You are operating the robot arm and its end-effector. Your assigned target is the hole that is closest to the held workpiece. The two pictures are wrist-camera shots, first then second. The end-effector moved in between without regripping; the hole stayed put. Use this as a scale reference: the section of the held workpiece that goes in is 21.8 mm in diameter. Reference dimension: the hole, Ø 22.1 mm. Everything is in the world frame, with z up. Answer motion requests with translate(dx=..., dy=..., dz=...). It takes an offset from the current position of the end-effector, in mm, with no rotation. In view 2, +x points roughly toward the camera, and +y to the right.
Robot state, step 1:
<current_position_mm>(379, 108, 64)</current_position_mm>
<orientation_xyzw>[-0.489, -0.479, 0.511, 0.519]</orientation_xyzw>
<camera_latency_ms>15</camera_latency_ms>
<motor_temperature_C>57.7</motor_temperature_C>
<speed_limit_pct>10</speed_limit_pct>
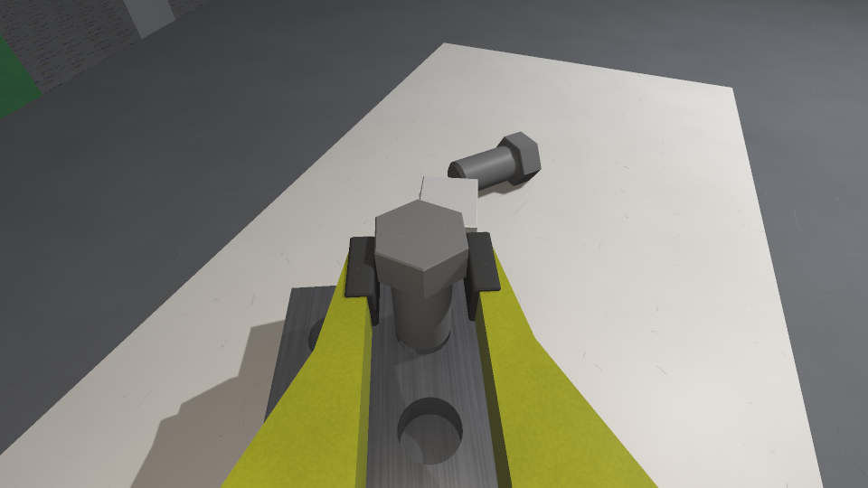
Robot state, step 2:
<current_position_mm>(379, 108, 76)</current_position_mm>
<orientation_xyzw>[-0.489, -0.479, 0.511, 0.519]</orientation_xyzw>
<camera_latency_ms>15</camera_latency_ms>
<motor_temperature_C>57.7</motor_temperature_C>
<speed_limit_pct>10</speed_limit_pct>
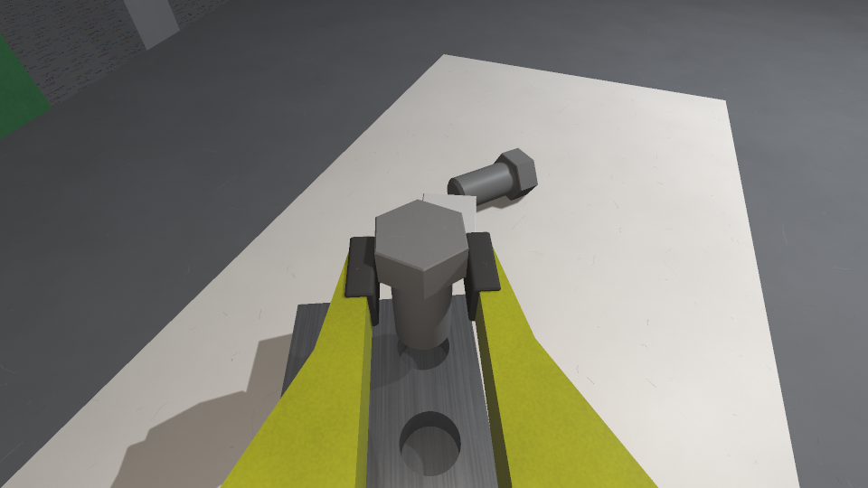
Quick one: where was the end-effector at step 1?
(379, 108, 64)
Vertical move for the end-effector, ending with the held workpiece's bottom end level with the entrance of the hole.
translate(dx=0, dy=0, dz=-13)
